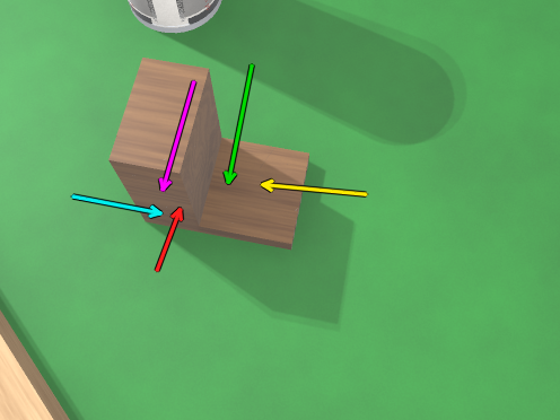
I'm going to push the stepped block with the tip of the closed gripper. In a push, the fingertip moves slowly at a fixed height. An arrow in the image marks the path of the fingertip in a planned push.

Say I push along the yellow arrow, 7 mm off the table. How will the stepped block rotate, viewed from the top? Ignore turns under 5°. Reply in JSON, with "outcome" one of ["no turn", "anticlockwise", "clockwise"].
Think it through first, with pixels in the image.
The push goes from (365, 194) to (262, 184).
In the image, it goes mostly left.
The center of mass is at (189, 159). Projected to the push's height, it's at (195, 179).
The push's line passes through the center of mass.
Pushing left, through the center of mass, slides it with almost no turn.
Answer: {"outcome": "no turn"}
